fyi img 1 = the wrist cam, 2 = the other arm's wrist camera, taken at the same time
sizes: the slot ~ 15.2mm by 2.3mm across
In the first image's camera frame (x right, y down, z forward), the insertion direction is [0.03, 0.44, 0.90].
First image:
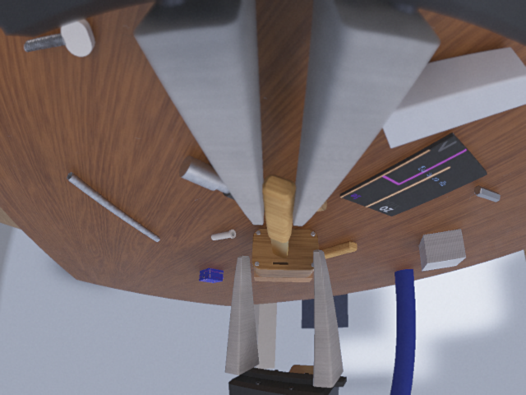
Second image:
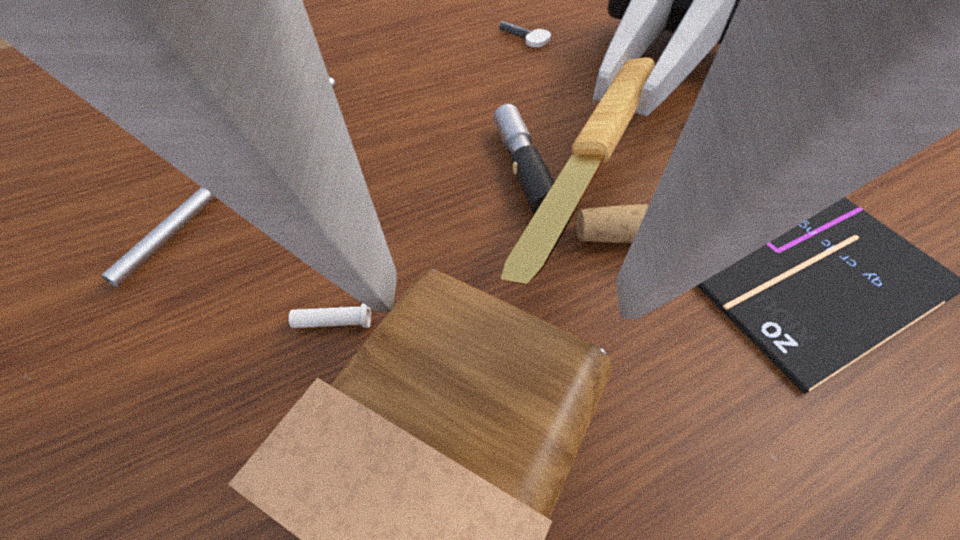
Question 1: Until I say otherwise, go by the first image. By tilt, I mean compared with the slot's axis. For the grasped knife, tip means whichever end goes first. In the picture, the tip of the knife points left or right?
right

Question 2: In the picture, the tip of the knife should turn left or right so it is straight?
left

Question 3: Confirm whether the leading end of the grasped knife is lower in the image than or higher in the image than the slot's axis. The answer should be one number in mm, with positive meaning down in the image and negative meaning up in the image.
-3

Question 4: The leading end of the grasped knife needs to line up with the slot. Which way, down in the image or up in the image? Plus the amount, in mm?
3 mm down

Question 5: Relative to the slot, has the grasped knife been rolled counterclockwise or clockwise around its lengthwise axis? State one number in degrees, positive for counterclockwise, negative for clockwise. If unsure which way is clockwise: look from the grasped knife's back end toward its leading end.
-21

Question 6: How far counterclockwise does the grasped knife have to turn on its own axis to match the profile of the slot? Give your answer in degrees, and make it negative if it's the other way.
21

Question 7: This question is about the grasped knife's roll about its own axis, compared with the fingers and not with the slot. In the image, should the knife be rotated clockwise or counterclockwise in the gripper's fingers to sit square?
counterclockwise

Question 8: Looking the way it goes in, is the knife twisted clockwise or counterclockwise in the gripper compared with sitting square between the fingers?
It's twisted clockwise in the gripper.

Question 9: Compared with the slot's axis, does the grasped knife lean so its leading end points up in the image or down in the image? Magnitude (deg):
1° up

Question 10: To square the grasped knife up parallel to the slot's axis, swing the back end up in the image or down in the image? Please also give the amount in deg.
1° up

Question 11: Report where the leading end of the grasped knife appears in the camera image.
(279, 256)

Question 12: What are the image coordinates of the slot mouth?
(280, 263)

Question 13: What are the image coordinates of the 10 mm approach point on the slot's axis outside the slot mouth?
(280, 260)

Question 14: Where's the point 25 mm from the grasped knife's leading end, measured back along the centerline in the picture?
(279, 250)

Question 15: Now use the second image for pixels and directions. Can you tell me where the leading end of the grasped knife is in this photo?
(514, 281)

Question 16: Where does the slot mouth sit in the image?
(497, 309)

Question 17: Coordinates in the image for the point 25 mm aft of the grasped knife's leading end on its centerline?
(543, 231)

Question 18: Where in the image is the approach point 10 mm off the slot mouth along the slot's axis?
(511, 286)

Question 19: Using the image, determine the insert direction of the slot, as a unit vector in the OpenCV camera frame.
[-0.50, 0.69, -0.53]

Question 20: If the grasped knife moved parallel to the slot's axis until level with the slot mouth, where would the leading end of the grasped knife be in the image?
(493, 313)

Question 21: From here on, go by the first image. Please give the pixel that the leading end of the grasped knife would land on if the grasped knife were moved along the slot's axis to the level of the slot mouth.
(279, 259)

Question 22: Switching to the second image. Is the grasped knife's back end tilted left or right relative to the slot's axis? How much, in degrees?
2° left

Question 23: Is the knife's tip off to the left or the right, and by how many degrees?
The right, 2°
